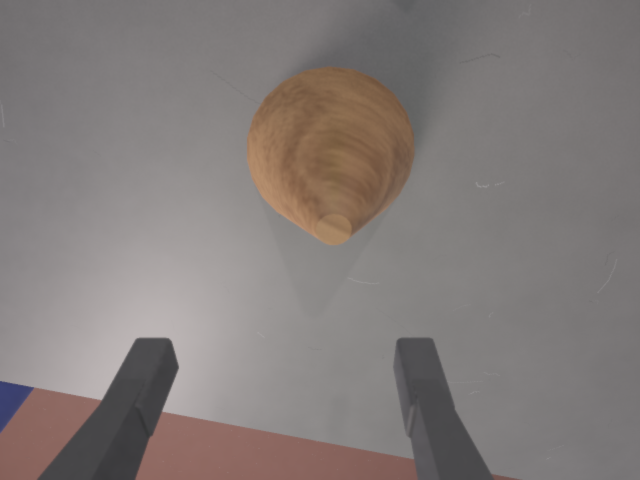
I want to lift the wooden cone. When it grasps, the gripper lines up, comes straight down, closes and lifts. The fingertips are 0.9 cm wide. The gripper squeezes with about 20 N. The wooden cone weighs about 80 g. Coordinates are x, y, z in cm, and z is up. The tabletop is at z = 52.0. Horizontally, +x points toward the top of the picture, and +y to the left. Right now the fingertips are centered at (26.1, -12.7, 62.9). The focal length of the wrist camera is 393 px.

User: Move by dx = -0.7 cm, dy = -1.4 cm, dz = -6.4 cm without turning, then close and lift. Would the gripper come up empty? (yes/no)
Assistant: yes

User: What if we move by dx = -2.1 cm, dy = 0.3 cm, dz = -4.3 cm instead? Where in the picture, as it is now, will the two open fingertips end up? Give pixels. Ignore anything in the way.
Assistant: (215, 305) and (363, 305)

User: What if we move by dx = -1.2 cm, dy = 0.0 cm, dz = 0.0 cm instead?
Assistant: (184, 383) and (389, 383)

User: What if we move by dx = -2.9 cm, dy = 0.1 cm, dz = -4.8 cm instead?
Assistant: (226, 311) and (366, 311)

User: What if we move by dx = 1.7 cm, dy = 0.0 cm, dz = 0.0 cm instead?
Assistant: (162, 300) and (401, 300)
